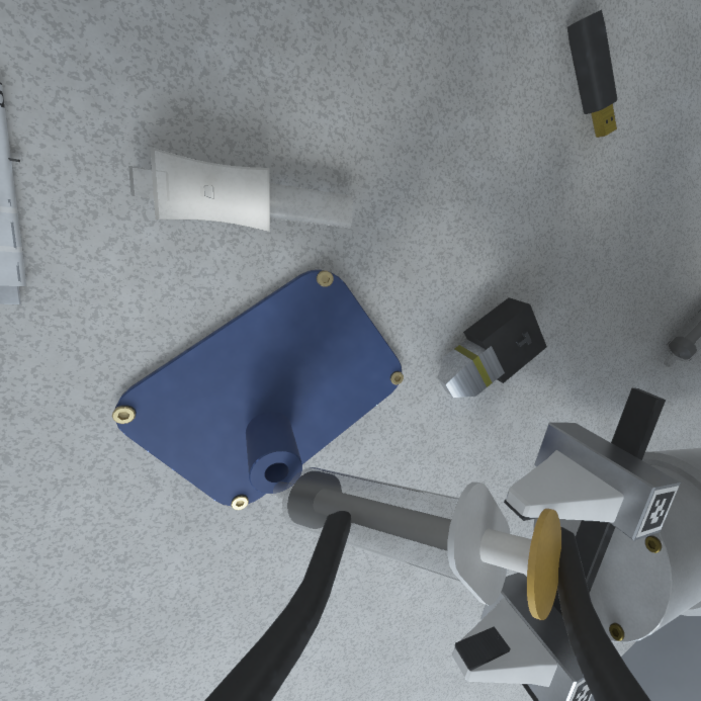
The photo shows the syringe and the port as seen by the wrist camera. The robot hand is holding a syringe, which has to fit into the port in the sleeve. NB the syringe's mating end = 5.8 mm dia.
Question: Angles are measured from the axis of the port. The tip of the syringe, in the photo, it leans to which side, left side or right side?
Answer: left
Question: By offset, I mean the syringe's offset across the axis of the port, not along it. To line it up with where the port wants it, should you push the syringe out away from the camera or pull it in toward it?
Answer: Pull in
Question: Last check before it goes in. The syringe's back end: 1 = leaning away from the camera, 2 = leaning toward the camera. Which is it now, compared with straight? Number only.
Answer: 2
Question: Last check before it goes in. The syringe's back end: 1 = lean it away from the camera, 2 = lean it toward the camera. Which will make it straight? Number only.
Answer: 1
